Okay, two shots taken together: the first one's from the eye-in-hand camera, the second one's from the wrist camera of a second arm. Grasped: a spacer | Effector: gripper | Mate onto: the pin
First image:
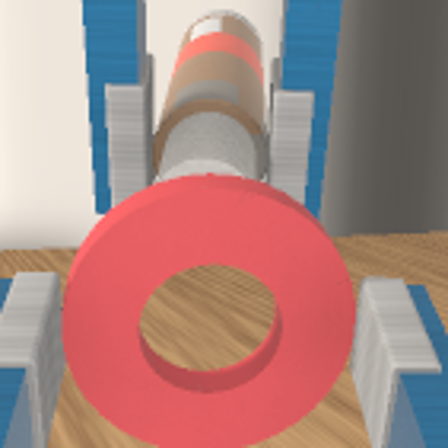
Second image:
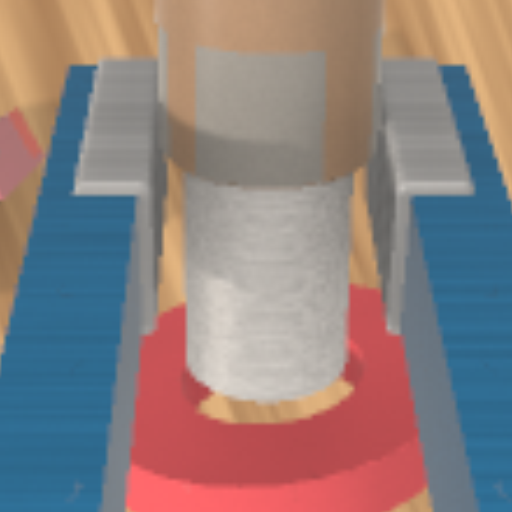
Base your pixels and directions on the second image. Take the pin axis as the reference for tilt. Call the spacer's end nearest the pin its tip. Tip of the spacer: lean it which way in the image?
Right
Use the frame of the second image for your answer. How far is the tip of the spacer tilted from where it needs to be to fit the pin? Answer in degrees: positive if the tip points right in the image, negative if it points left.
-7.4°
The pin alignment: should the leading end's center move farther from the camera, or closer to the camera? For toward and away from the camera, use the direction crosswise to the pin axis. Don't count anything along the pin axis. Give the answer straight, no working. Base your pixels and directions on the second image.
Closer
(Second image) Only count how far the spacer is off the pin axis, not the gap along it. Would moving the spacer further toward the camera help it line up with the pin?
Yes
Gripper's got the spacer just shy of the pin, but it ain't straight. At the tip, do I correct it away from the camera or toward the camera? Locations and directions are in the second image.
Toward
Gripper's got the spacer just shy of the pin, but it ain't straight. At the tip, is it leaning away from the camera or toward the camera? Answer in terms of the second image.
Away
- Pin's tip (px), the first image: [204, 209]
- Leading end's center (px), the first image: [206, 310]
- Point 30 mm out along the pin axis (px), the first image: [197, 273]
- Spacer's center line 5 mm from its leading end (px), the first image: [209, 321]
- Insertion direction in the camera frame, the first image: [0.03, -0.51, 0.86]
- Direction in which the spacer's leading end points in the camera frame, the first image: [-0.10, -0.48, 0.87]
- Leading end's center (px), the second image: [271, 370]
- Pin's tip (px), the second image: [265, 355]
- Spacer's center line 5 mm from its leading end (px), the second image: [275, 398]
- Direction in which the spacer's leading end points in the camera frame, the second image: [-0.13, -0.92, -0.37]
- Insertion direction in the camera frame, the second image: [0.00, -0.92, -0.40]
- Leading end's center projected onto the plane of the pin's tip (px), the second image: [273, 294]
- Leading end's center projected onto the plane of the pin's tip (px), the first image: [209, 280]
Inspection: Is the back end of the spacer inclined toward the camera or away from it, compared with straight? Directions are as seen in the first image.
The back end is inclined 2.5° toward the camera.
